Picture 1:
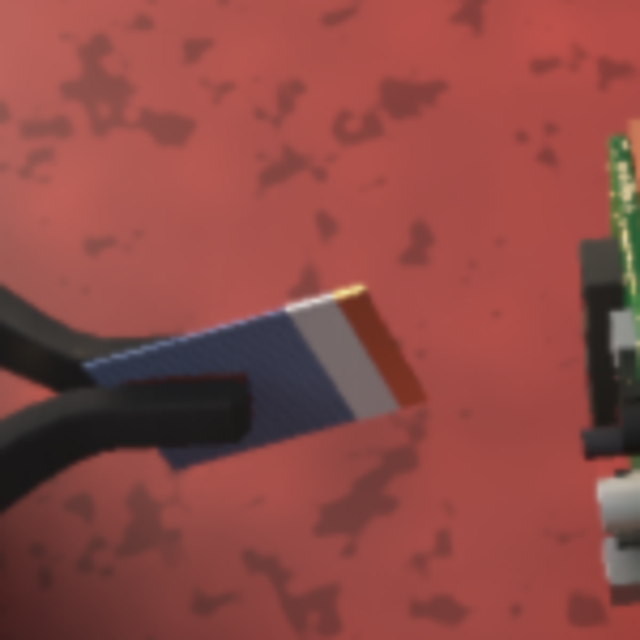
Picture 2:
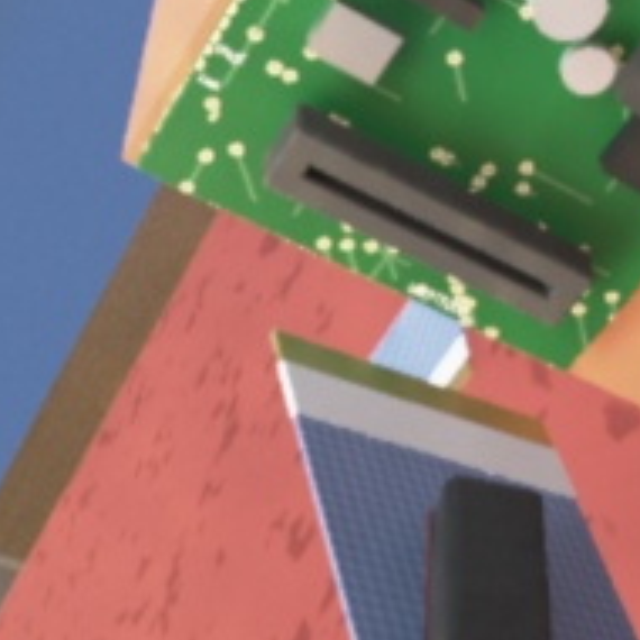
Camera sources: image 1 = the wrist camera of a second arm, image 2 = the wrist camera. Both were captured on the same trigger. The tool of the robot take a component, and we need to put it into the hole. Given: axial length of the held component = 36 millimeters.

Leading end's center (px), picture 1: [397, 346]
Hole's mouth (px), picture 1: [585, 342]
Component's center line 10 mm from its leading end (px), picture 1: [324, 366]
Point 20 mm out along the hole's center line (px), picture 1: [435, 358]
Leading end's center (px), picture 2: [414, 379]
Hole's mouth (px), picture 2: [434, 234]
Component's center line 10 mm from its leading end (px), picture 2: [443, 460]
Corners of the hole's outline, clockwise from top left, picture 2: [311, 166], [555, 289], [548, 298], [304, 176]
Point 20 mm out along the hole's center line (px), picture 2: [446, 361]
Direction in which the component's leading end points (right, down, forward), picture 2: [-0.27, -0.63, 0.73]
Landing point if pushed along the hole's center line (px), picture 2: [403, 219]
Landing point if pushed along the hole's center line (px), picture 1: [584, 326]
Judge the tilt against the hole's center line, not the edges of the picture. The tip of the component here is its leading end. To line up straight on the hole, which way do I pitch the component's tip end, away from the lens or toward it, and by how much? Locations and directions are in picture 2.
Away from the lens, 3°
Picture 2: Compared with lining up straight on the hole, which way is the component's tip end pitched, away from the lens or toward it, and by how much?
Toward the lens, 3°
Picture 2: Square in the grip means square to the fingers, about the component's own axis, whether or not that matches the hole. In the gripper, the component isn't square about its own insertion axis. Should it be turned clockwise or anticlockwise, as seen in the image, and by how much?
anticlockwise, 19°
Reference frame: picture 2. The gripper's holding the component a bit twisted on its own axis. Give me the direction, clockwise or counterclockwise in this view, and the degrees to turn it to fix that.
Counterclockwise, 19°
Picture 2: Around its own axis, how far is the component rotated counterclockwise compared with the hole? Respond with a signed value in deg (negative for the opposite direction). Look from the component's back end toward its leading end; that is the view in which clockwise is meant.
-1
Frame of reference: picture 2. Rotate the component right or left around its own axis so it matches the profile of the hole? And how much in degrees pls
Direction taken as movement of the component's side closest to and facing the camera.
1° left
